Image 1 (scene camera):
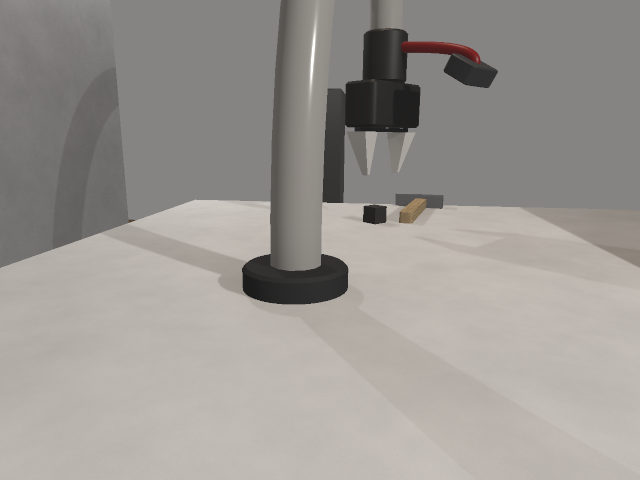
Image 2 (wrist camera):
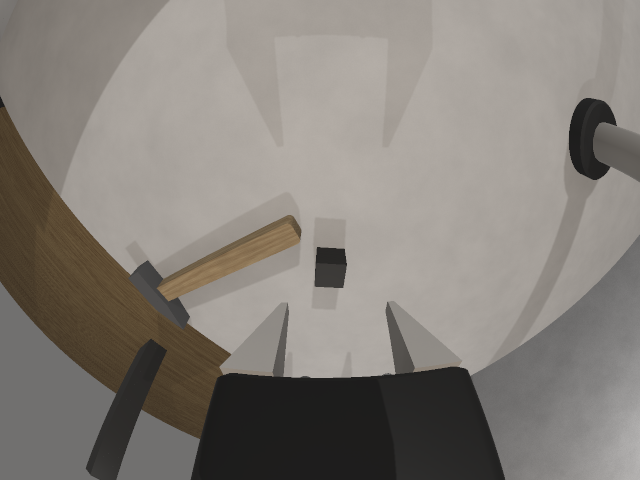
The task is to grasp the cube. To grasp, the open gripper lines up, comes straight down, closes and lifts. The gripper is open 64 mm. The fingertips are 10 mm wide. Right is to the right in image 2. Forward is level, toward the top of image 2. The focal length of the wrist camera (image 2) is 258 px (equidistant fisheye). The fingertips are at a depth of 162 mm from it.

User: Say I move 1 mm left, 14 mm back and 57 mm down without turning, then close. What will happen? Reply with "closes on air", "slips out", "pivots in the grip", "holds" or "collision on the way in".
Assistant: holds

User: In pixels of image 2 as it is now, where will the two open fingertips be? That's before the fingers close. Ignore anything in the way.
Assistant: (295, 272) and (370, 271)

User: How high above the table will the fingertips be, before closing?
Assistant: 16 mm
